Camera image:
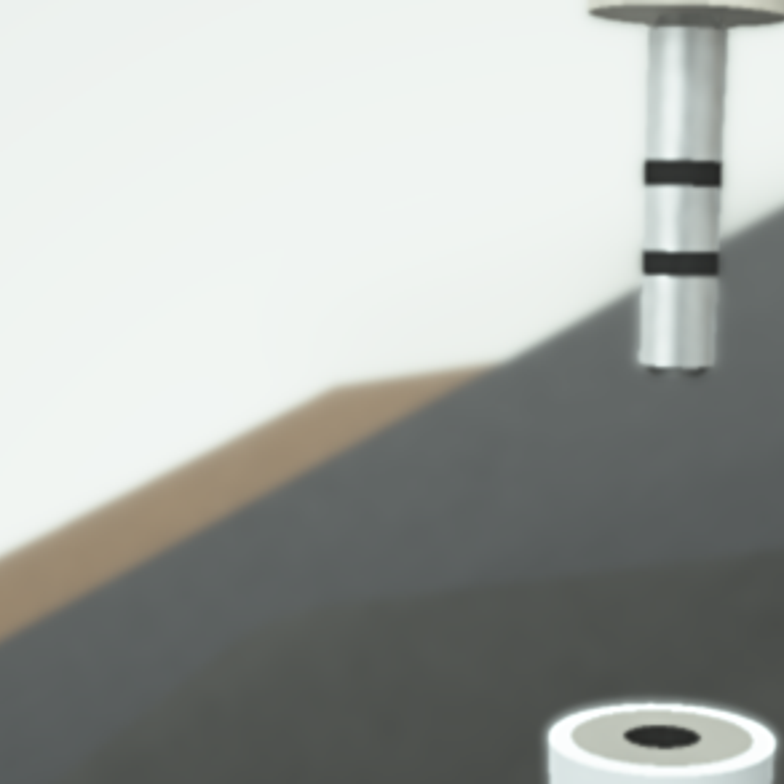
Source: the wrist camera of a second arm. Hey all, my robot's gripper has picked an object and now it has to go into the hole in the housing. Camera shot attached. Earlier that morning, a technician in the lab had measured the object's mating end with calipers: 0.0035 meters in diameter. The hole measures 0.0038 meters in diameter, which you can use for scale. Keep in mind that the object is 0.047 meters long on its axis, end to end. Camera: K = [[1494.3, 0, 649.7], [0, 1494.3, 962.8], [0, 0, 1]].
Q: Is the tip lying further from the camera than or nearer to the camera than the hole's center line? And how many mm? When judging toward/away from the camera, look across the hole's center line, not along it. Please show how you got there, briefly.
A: Tip at (676, 375), hole at (662, 737)
Gap along the axis ≈ 16.1 mm
Pushed straight in, it lands at (664, 715)
Its miss has a component of 21.7 px further from the camera
Scale that way ≈ 6.13 px/mm
Offset = 21.7 / 6.13 = 3.5 mm
Answer: 3.5 mm further
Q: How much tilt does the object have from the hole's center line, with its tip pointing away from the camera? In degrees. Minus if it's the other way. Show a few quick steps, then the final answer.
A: Tip at (676, 375)
10 mm back along its center line: (684, 126)
If it were straight, that would be at (684, 126)
The difference has a component of 0.0 px further from the camera
At about 1.29 px/mm, that's 0.0 / 1.29 = 0.0 mm
Its tail end leans asin(0.0 / 10) = 0° that way
Answer: 0
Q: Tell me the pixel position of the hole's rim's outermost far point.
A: (662, 725)
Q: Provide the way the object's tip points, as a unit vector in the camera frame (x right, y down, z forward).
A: [-0.03, 0.89, 0.45]
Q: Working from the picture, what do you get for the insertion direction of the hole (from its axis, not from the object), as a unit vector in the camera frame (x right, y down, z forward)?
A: [-0.03, 0.89, 0.45]
